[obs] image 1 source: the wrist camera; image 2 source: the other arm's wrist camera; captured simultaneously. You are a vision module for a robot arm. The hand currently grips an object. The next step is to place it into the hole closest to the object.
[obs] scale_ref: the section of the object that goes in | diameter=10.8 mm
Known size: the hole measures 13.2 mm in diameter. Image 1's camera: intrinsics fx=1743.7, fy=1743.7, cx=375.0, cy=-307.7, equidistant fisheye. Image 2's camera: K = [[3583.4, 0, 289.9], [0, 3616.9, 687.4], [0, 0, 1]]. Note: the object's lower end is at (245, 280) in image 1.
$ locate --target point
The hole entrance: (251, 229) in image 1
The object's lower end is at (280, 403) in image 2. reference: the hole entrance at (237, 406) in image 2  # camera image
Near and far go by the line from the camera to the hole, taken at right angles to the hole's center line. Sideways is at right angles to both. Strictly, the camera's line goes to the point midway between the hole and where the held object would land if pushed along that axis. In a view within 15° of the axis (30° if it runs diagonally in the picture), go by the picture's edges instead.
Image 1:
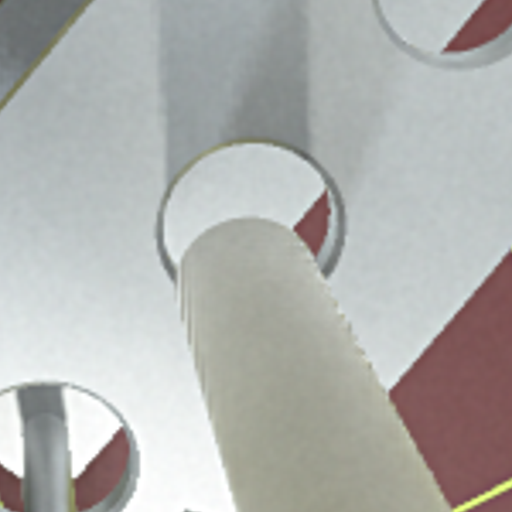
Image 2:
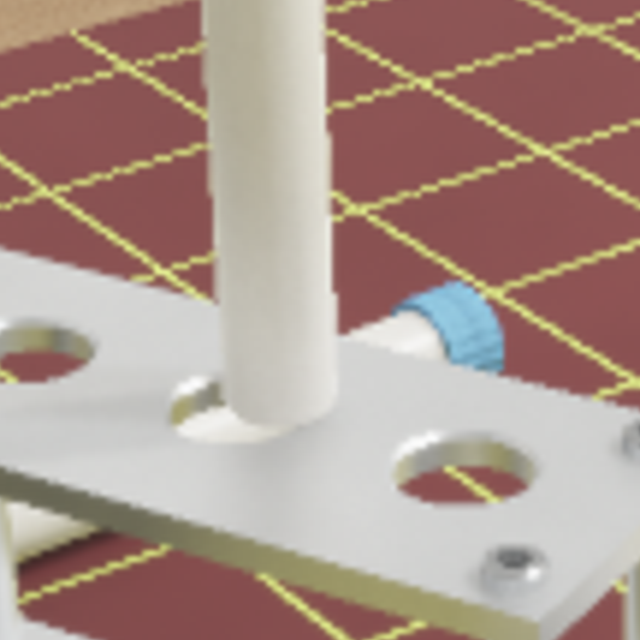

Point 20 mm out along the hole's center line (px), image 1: (293, 322)
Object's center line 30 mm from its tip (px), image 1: (311, 444)
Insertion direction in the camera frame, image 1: [-0.20, 0.00, 0.98]
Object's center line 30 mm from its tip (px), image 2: (266, 107)
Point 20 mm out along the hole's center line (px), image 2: (227, 212)
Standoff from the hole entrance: 0.0001 m
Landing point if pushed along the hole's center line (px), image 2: (280, 404)
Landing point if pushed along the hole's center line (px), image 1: (245, 279)
